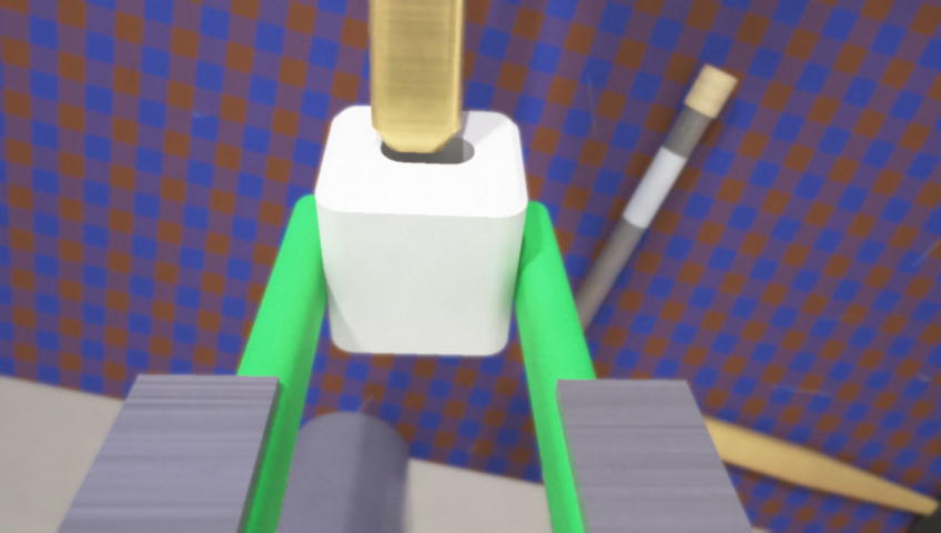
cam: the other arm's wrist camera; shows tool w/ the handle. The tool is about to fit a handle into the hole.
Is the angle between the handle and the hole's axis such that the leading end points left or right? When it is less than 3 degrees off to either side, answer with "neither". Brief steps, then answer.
Leading end at (415, 147)
20 mm back along its center line: (417, 31)
If it were straight, that would be at (416, 40)
The difference has a component of 0.3 px right
At about 6.2 px/mm, that's 0.3 / 6.2 = 0.0 mm
Its tail end leans asin(0.0 / 20) = 0° that way
Final answer: neither

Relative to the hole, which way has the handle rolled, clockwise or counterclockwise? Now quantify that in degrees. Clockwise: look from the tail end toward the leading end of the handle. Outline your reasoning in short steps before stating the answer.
Across its leading end, its midline runs from (389, 146) to (442, 148)
Matched to the hole, that would run from (389, 146) to (442, 148)
So it's rolled about 0°
Final answer: 0 degrees

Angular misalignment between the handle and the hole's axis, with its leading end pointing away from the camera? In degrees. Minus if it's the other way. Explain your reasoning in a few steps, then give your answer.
If it were straight, the handle would be seen about 57° from end-on
It's seen about 71° from end-on
Its tail end leans 71 - 57 = 14° farther from the camera, so its leading end points closer to the camera
Final answer: -14

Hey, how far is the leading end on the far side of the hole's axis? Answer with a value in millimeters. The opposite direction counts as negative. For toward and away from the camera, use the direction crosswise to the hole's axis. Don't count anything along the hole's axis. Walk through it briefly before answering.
Leading end at (415, 147), hole at (428, 149)
Gap along the axis ≈ 0.7 mm
Pushed straight in, it lands at (415, 151)
Its miss has a component of 1.9 px closer to the camera
Scale that way ≈ 3.07 px/mm
Offset = 1.9 / 3.07 = 0.6 mm
Final answer: -0.6
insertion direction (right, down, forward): [-0.06, 0.74, 0.67]
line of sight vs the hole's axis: 57 degrees
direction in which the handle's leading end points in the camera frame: [-0.05, 0.87, 0.48]
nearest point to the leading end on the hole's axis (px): (428, 146)
